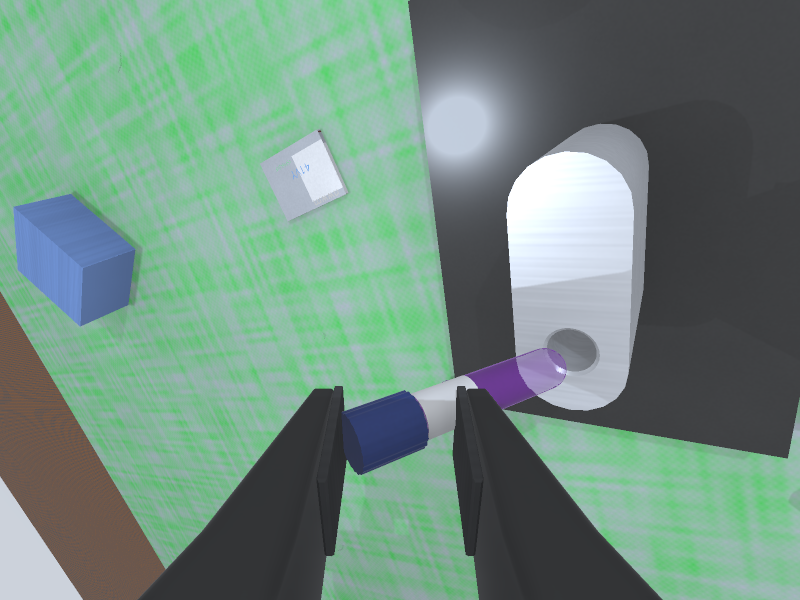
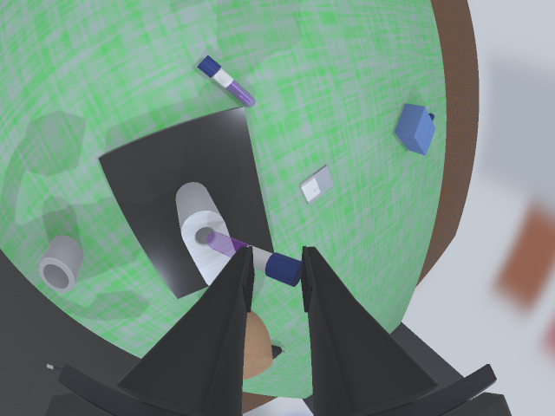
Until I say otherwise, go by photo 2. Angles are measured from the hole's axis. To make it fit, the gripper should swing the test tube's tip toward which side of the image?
Right
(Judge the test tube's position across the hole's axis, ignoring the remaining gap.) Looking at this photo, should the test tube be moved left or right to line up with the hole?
It should be moved left.
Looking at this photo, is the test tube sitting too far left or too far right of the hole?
It's sitting too far right.
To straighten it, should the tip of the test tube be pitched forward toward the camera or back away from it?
The tip should be pitched back away from the camera.
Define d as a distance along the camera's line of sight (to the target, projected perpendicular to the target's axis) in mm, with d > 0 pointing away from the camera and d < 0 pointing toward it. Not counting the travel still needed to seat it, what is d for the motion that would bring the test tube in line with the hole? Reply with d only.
0.8
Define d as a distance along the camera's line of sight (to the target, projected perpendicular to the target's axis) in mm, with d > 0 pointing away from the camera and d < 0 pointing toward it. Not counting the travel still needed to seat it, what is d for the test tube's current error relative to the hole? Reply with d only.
-0.8
